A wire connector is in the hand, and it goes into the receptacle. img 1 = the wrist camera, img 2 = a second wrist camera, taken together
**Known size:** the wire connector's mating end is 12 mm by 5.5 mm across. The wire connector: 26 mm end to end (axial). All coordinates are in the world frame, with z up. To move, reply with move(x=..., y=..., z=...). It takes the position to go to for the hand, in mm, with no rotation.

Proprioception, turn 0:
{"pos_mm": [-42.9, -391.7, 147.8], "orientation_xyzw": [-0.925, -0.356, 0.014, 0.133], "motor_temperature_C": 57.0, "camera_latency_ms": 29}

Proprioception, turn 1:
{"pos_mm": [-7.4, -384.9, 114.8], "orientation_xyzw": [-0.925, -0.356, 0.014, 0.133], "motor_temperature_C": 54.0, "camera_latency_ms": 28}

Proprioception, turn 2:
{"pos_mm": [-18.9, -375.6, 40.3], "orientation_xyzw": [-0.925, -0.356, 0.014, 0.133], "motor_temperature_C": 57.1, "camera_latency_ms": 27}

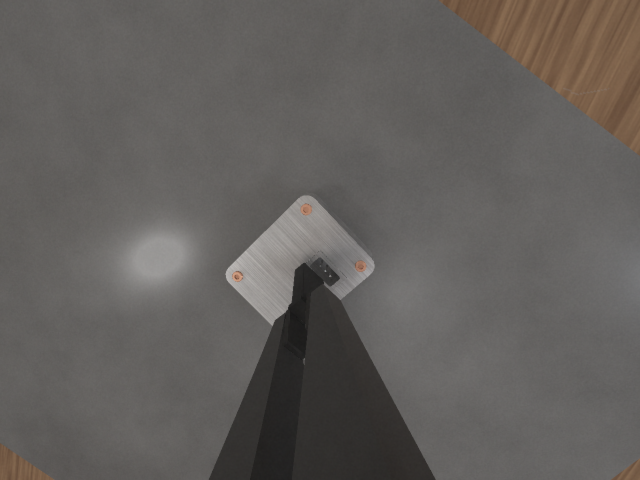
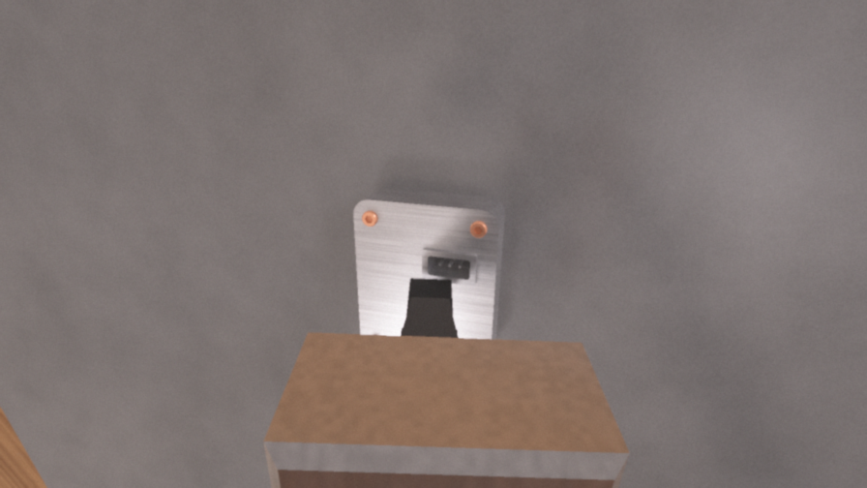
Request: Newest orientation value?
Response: [-0.925, -0.356, 0.014, 0.133]
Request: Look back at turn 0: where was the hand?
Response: [-42.9, -391.7, 147.8]
